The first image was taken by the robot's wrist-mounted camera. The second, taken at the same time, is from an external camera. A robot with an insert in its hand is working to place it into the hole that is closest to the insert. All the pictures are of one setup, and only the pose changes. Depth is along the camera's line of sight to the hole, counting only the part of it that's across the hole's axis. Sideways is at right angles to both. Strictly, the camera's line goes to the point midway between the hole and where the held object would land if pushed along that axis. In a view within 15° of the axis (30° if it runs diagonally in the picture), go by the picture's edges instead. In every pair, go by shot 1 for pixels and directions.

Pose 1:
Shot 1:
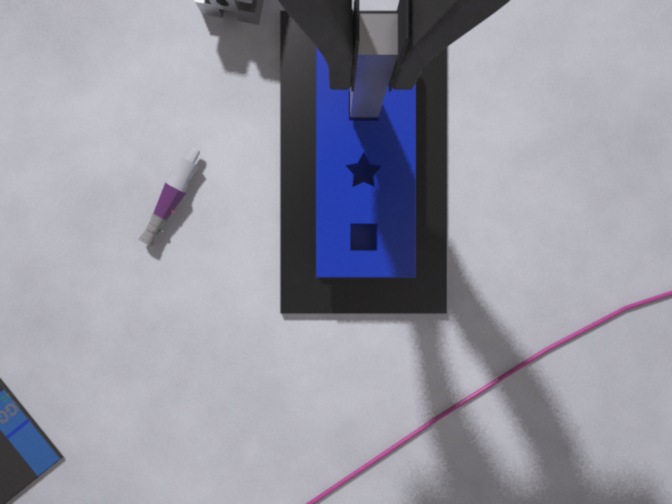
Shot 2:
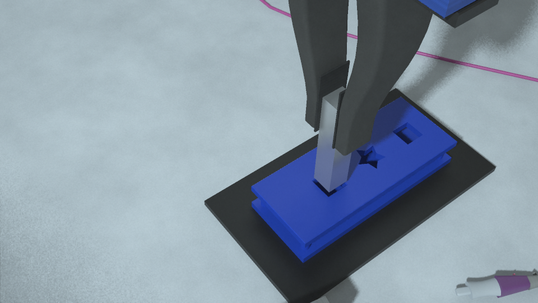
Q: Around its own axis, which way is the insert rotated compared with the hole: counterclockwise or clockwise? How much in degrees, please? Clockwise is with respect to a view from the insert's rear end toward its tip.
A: 0.0°
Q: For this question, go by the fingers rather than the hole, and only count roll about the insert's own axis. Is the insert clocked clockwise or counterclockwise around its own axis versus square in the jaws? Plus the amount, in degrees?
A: 0.0°
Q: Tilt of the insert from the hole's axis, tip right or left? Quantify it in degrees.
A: 0.0°
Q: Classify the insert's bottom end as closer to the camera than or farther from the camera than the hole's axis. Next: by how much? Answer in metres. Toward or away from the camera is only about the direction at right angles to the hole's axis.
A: 0.0000 m
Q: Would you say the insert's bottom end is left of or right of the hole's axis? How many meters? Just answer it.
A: 0.0000 m
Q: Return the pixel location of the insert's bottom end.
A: [364, 103]

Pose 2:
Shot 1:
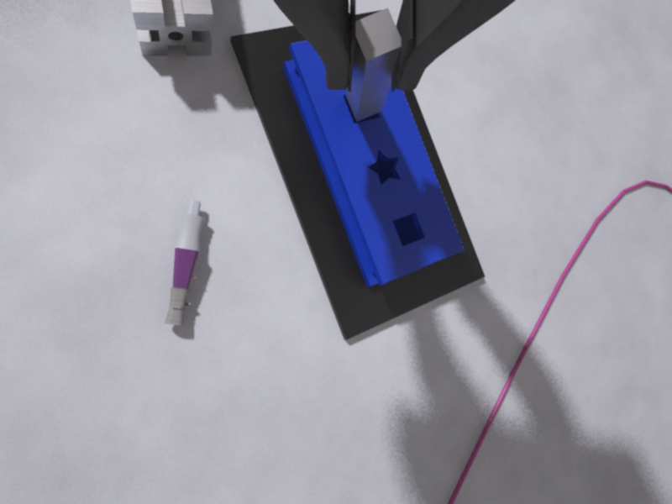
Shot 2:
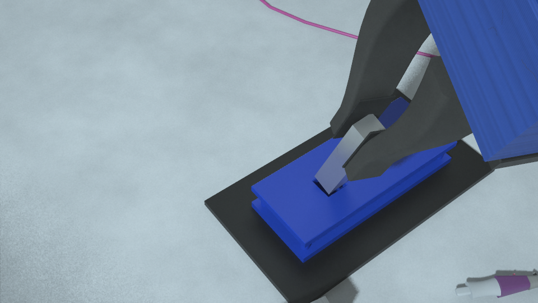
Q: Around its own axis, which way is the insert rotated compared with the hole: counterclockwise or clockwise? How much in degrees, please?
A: 2.2° counterclockwise
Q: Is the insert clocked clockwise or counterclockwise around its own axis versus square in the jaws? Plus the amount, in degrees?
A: 23.0° counterclockwise
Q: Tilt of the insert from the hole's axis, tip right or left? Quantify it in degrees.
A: 9.4° right
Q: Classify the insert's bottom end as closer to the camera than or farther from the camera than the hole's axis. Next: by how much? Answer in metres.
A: 0.0001 m farther
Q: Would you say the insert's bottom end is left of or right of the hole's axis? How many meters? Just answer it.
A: 0.0001 m left
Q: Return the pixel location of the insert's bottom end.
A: [364, 103]
